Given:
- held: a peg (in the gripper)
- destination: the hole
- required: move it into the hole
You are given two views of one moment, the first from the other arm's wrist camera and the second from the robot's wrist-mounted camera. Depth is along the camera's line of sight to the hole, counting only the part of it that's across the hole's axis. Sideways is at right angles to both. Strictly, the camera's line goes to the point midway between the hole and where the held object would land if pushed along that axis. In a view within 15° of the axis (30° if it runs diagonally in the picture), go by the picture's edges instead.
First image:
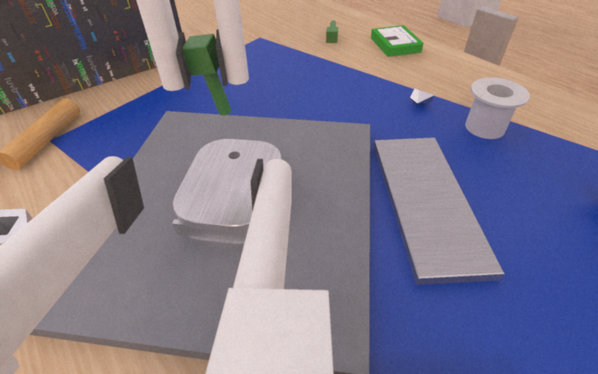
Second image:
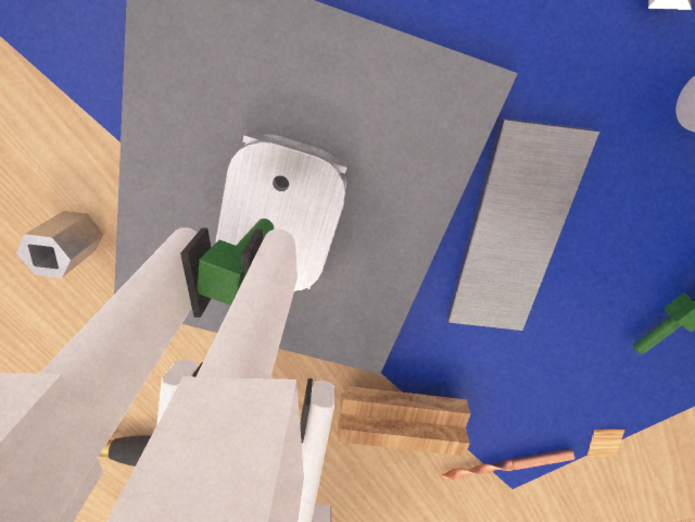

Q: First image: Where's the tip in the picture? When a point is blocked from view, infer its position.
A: [225, 113]

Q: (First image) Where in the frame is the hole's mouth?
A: [234, 155]

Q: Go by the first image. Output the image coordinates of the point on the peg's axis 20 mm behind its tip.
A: [213, 82]

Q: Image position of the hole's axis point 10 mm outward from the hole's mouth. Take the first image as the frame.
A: [231, 142]

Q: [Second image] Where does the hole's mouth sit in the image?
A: [280, 183]

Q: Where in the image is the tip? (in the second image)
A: [266, 225]

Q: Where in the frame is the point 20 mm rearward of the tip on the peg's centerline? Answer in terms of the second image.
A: [246, 249]

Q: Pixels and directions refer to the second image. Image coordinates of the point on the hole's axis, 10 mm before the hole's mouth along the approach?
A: [276, 190]

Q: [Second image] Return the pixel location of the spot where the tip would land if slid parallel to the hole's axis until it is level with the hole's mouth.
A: [282, 195]

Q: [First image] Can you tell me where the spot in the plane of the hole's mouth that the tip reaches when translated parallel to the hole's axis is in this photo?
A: [234, 160]

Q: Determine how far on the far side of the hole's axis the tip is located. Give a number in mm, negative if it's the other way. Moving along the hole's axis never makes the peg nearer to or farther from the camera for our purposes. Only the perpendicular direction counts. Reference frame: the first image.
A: -6

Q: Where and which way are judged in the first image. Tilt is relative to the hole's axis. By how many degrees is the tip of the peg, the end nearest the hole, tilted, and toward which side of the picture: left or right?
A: 10° to the right

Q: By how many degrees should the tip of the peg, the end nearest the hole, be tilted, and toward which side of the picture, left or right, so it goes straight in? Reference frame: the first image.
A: 10° to the left

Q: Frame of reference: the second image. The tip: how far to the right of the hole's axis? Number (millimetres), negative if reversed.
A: 3

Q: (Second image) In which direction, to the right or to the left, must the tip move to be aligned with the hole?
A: left
